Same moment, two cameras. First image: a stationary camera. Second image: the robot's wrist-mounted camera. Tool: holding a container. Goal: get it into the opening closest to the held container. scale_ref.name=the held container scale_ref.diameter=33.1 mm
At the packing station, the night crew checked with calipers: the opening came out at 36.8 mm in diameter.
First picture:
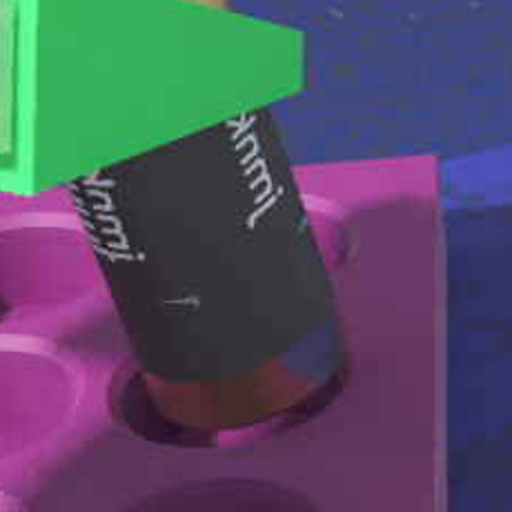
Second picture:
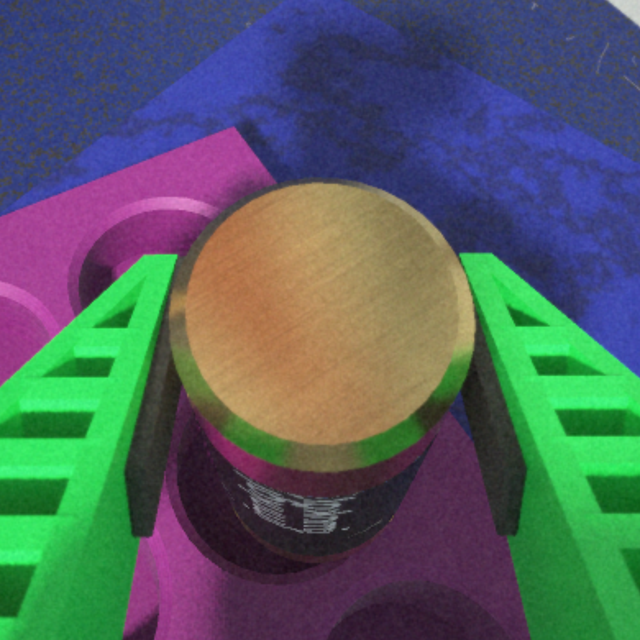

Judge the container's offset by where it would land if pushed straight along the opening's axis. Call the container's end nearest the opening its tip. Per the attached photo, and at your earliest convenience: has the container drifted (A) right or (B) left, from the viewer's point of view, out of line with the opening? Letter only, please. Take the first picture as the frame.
A
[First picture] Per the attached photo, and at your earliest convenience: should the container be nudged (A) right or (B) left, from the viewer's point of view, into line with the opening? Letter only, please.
B
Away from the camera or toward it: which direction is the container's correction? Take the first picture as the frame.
Away from the camera.
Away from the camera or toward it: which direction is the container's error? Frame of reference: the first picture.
Toward the camera.
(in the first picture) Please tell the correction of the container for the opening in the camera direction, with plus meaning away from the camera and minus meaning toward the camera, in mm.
+5.1 mm
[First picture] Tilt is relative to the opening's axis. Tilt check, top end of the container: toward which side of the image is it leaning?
Left
